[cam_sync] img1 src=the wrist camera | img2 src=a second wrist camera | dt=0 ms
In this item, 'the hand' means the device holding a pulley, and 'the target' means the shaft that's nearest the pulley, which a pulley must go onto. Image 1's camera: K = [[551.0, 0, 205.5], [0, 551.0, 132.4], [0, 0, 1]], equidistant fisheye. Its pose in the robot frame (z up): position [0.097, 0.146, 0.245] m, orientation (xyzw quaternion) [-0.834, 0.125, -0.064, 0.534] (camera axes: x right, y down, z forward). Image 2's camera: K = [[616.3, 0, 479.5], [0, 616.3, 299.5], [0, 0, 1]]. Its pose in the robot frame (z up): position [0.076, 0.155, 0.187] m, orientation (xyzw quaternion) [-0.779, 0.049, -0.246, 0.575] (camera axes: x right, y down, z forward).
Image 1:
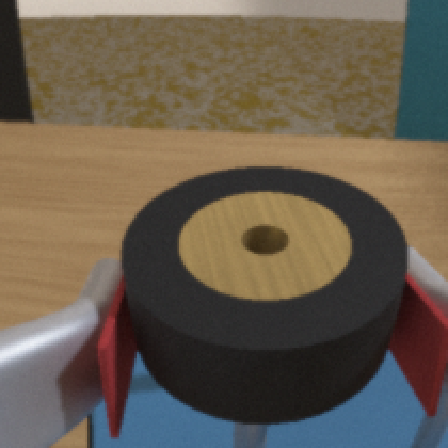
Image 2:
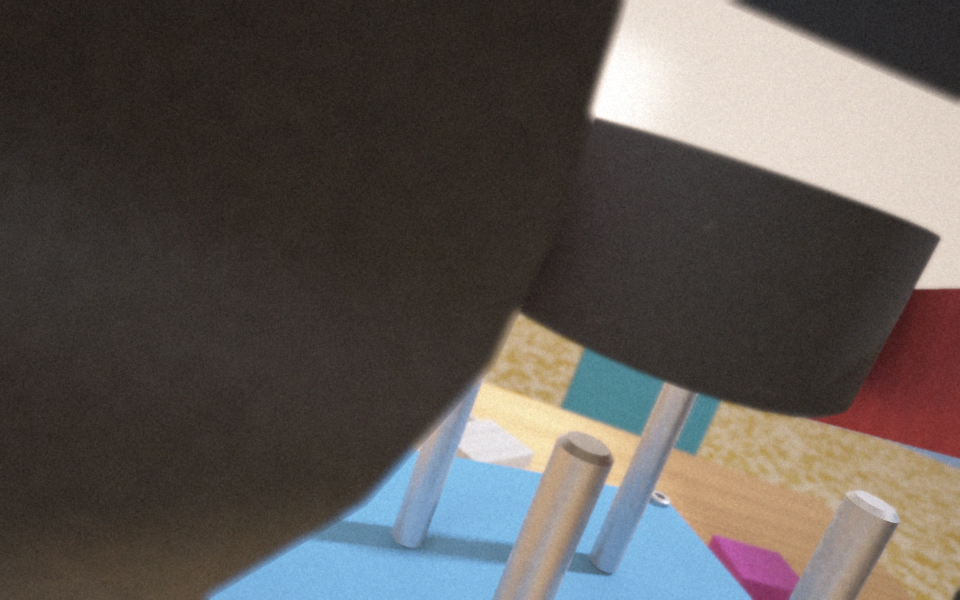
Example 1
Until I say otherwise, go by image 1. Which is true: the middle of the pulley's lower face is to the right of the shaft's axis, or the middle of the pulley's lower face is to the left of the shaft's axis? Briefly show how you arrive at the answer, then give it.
Bottom at (263, 320), shaft at (252, 388)
Gap along the axis ≈ 15.3 mm
Pushed straight on, it lands at (260, 375)
Its miss has a component of 7.1 px right
Scale that way ≈ 5.26 px/mm
Offset = 7.1 / 5.26 = 1.3 mm
Final answer: right
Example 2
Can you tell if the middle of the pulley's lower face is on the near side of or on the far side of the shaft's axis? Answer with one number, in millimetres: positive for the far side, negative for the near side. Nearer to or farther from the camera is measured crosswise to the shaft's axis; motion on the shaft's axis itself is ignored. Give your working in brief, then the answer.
Image 1: bottom at (263, 320), shaft at (252, 388)
Image 2: bottom at (642, 319), shaft at (588, 442)
Let g be the gap along the axis, d the offset away from image 1's camera, and s the offset to the right in image 1
s ≈ 1.4 mm
In image 1 it looks 12.1 mm out along the axis: 0.62 g + 0.78 d - 0.01 s = 12.1
In image 2 it looks 15.5 mm out along the axis: 0.93 g + 0.34 d + 0.12 s = 15.5
Solving: g = 15.2 mm, d = 3.4 mm
Final answer: +3.4
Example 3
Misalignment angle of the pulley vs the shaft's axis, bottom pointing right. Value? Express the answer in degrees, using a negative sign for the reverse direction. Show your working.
Bottom at (263, 320)
10 mm back along its center line: (264, 279)
If it were straight, that would be at (265, 277)
The difference has a component of 0.8 px left
At about 6.11 px/mm, that's 0.8 / 6.11 = 0.1 mm
Its top leans asin(0.1 / 10) = 1° that way, so its bottom points right
Final answer: +1
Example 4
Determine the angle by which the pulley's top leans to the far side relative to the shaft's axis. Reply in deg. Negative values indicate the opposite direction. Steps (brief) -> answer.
Bottom at (263, 320)
10 mm back along its center line: (264, 279)
If it were straight, that would be at (265, 277)
The difference has a component of 1.5 px to the near side
At about 3.9 px/mm, that's 1.5 / 3.9 = 0.4 mm
Its top leans asin(0.4 / 10) = 2° that way, so its bottom points to the far side
Final answer: -2
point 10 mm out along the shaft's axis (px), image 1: (253, 354)
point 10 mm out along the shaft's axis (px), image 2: (620, 365)
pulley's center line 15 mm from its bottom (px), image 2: (694, 195)
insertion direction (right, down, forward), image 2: [-0.33, 0.92, 0.22]
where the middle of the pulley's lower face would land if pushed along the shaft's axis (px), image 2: (594, 433)
